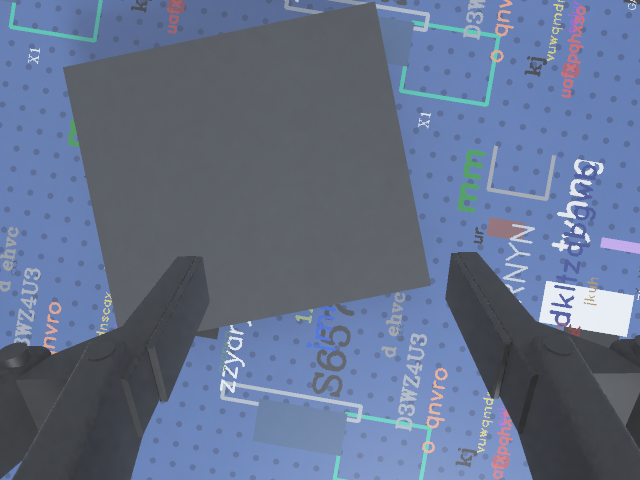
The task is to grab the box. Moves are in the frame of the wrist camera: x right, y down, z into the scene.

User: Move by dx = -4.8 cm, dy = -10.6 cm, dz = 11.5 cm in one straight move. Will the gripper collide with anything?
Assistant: Yes.

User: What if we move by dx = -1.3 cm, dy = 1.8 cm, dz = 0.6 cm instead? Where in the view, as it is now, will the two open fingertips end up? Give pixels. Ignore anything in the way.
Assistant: [166, 343] and [393, 340]

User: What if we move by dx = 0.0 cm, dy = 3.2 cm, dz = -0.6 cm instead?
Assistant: [199, 409] and [455, 406]
